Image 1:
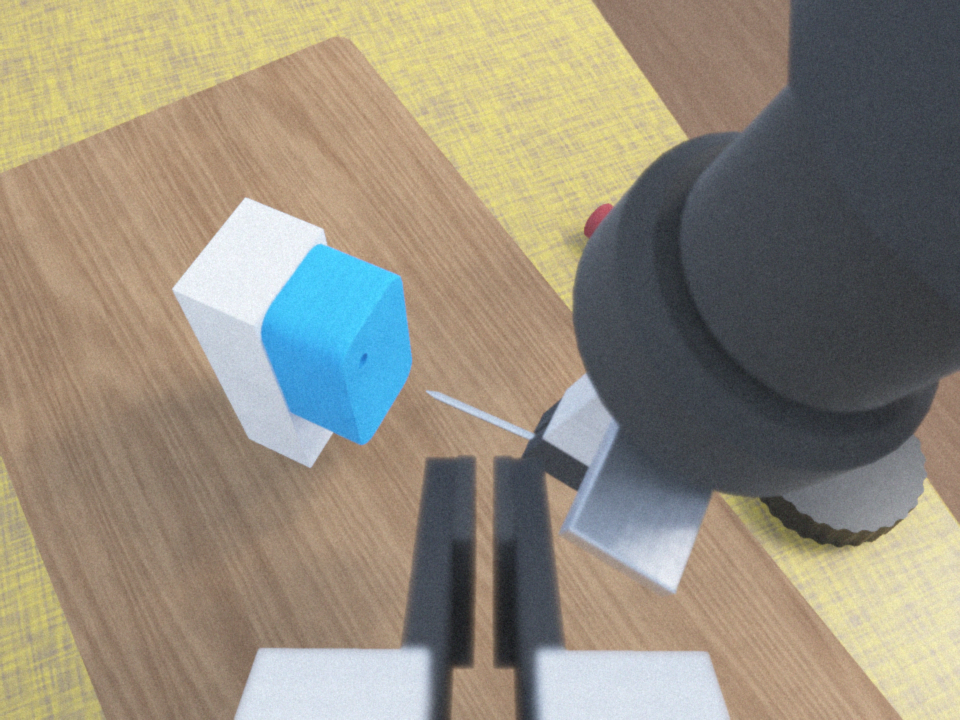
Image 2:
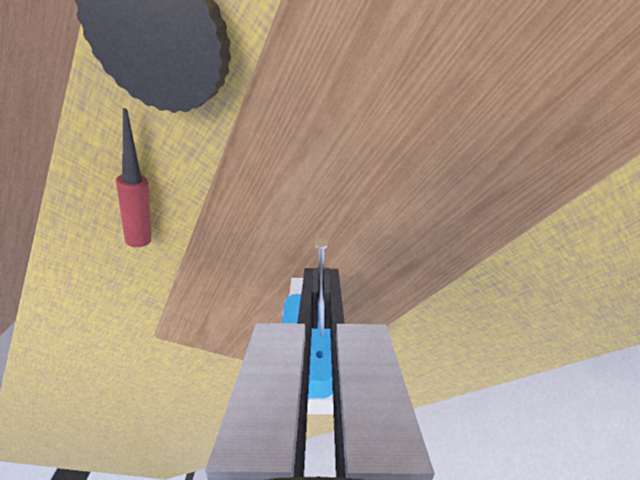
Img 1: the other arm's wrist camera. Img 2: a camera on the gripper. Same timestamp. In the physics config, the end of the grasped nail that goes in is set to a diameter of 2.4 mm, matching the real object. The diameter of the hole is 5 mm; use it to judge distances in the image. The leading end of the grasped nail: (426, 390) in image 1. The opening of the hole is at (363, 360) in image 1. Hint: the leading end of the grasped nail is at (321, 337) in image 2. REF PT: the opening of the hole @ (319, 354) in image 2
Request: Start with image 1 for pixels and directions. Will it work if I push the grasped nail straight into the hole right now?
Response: Yes. It's lined up and straight, so slide it straight in.

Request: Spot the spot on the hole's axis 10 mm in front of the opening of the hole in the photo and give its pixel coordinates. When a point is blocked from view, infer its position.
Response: (392, 373)

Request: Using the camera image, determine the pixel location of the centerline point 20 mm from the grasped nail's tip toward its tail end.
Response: (488, 418)

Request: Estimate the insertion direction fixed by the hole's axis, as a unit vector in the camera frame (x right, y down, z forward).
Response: [-0.90, -0.38, 0.22]

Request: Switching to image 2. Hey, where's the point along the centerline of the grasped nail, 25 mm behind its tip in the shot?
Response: (321, 311)

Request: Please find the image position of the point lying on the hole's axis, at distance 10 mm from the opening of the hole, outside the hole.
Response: (319, 346)

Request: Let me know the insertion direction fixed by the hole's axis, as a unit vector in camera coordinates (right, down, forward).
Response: [0.00, 0.75, 0.66]

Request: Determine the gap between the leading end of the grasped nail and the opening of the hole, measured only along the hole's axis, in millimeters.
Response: 21.7

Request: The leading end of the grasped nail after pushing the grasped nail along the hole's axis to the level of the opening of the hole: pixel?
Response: (321, 355)

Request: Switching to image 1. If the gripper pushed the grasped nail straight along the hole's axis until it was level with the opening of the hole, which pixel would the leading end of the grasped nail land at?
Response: (361, 362)
